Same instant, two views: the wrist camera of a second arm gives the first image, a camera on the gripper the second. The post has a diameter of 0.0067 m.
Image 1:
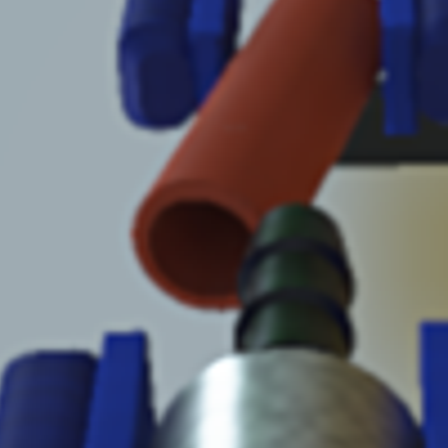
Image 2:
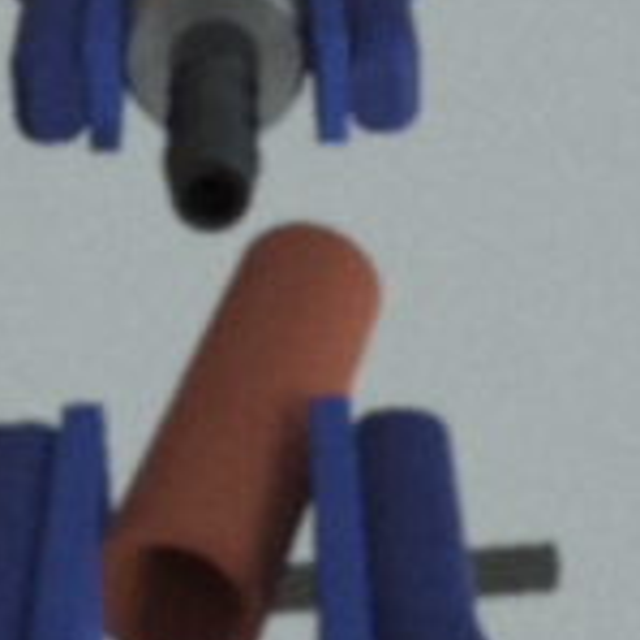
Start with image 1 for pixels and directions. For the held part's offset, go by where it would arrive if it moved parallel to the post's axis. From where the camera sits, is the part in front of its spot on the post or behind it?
behind
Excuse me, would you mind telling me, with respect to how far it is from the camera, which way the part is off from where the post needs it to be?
Too far from the camera
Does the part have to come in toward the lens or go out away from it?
in
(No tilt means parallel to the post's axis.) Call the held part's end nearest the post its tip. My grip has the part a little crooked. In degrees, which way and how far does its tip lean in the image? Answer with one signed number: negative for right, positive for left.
13°
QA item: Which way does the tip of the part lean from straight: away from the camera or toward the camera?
The tip leans 2° away from the camera.
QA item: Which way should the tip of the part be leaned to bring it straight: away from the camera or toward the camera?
The tip should be leaned 2° toward the camera.
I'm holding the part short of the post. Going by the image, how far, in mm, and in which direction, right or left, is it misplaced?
5.6 mm, left
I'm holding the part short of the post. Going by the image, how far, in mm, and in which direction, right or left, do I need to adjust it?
5.6 mm, right
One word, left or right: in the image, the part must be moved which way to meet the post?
right
